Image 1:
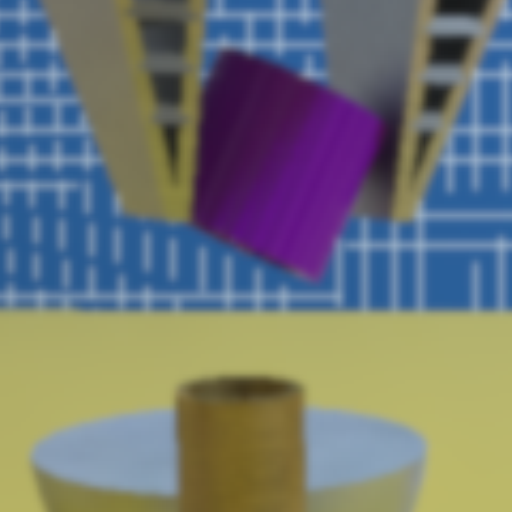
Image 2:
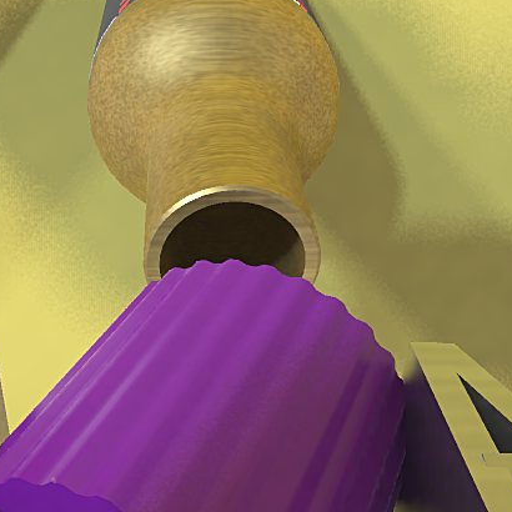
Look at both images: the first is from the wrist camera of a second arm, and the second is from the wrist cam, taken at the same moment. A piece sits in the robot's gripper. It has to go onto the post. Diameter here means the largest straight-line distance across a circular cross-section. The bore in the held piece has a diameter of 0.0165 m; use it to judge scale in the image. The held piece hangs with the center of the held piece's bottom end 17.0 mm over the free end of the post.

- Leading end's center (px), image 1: [234, 244]
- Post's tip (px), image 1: [239, 387]
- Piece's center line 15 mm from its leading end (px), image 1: [288, 124]
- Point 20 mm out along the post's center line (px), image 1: [235, 216]
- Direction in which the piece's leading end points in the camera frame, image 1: [-0.41, 0.91, 0.07]
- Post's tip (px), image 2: [232, 264]
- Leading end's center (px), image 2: [258, 395]
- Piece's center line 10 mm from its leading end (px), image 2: [194, 503]
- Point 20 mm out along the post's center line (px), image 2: [253, 440]
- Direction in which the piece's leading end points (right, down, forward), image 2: [0.41, -0.45, 0.80]
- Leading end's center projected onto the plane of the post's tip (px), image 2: [239, 253]
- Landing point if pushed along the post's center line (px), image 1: [239, 389]
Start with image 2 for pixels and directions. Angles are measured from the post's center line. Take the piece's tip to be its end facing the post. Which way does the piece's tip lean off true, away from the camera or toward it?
Away
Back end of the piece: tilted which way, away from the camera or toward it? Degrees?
Toward the camera, 5.2°
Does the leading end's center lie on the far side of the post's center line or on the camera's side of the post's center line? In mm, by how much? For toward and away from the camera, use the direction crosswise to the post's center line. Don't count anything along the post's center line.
Camera's side, 1 mm
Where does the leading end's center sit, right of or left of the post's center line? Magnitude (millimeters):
Right, 1 mm
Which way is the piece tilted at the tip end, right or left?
Right
